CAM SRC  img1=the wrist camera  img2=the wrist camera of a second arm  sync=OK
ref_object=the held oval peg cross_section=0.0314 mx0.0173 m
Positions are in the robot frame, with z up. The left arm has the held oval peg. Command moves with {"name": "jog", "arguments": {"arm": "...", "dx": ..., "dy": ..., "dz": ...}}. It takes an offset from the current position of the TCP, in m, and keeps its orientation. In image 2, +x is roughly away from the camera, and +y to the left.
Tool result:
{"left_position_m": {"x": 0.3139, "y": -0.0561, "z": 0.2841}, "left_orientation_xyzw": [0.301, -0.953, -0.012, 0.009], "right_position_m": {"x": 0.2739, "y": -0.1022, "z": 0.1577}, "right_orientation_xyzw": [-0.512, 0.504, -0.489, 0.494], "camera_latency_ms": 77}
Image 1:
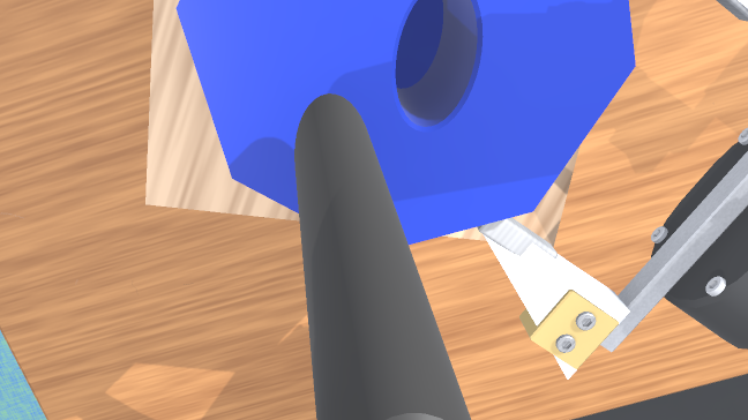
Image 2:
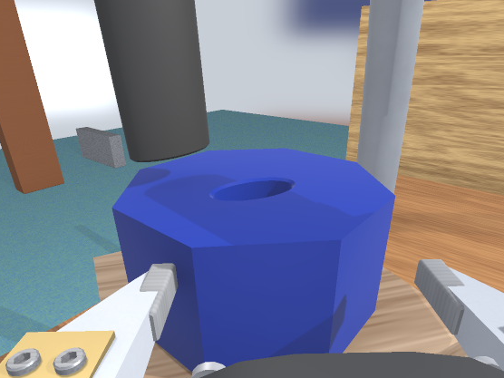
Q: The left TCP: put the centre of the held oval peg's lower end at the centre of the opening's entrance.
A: {"name": "jog", "arguments": {"arm": "left", "dx": -0.0074, "dy": -0.0304, "dz": -0.0118}}
